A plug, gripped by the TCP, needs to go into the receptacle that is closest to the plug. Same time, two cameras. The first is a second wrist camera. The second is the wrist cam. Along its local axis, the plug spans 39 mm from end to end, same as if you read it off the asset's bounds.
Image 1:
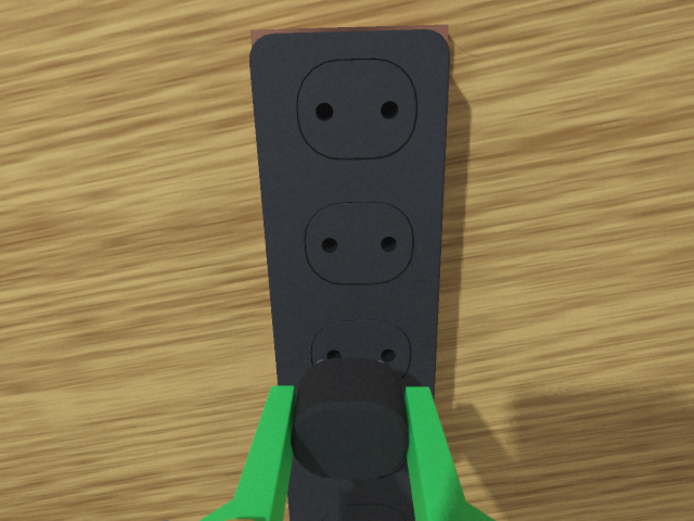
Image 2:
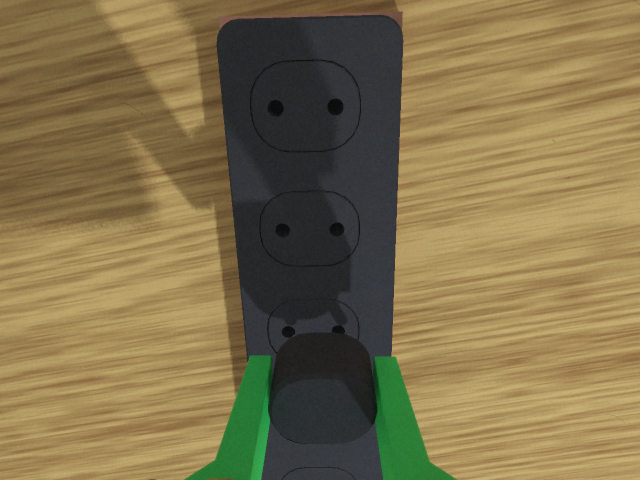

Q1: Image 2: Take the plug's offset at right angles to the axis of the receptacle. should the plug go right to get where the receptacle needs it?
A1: no
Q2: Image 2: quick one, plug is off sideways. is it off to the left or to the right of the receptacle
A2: to the right
